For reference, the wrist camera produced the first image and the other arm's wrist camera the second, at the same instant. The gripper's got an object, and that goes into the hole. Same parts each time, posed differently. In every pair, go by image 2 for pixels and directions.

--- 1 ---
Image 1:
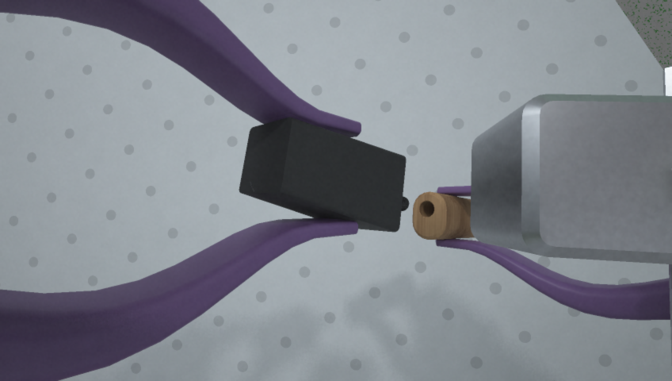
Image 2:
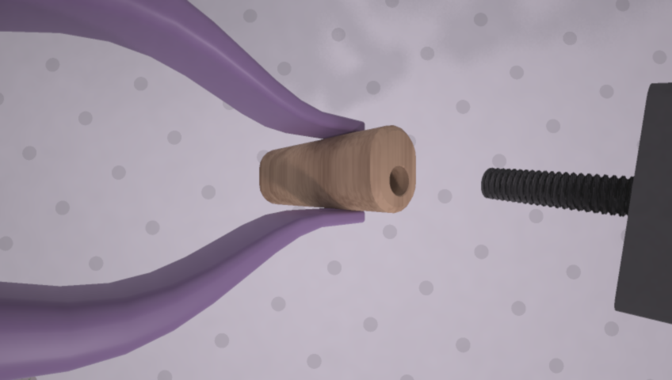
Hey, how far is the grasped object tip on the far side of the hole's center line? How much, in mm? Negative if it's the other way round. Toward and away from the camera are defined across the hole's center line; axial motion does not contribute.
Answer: -1.2
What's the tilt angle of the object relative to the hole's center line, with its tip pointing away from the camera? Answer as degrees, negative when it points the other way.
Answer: 1
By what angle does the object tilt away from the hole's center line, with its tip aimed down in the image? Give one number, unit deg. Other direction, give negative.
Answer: -7
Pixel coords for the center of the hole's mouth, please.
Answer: (400, 180)

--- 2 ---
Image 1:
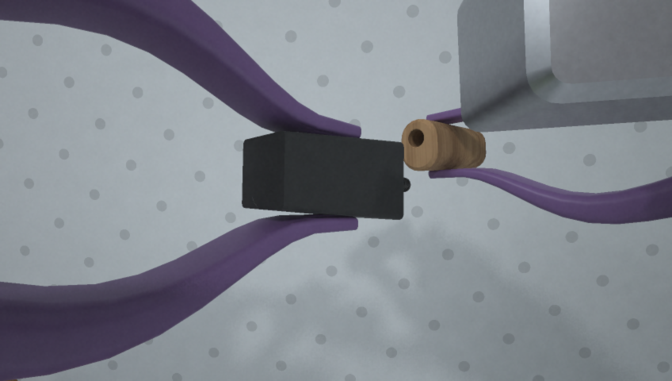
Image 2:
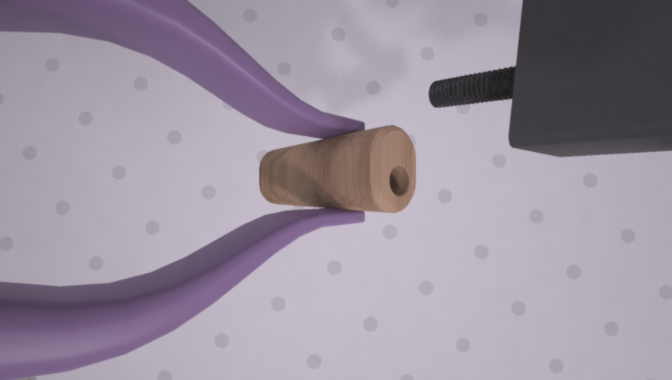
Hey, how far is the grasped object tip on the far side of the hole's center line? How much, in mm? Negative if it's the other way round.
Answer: 4.4
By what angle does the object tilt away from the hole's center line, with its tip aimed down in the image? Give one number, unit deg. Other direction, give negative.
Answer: -6
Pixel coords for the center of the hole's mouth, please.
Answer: (400, 180)

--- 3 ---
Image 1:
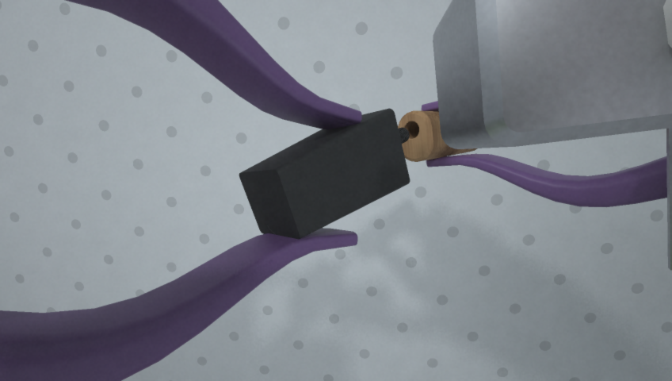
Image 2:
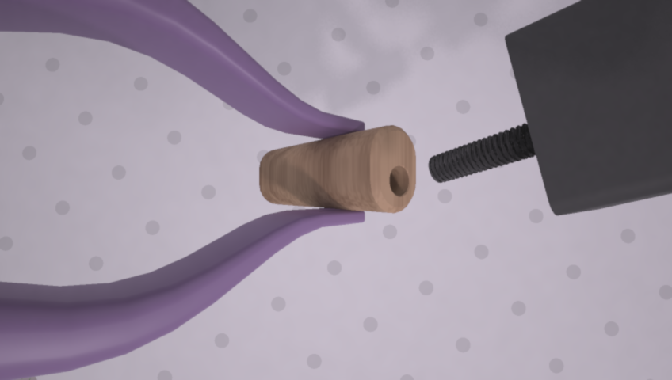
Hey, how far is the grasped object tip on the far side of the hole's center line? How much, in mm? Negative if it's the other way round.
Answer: -3.3
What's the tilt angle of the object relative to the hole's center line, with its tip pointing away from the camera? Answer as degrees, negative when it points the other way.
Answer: -2
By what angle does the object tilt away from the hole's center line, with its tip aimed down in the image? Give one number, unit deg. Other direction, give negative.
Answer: 13
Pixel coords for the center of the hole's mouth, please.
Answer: (400, 180)

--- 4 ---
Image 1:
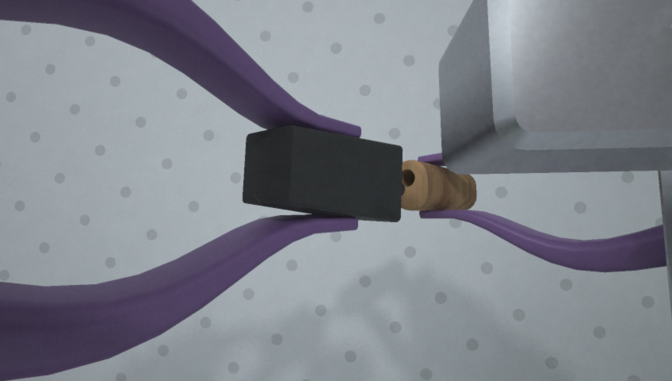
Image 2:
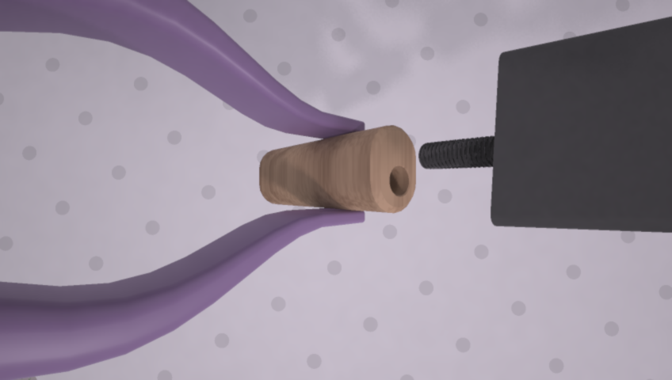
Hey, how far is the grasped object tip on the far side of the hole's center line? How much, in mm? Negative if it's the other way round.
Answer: -0.3
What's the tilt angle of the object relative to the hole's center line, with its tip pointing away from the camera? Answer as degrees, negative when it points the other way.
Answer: 3
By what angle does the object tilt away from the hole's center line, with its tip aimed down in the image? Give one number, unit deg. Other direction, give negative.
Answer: -1
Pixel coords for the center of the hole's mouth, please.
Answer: (400, 180)
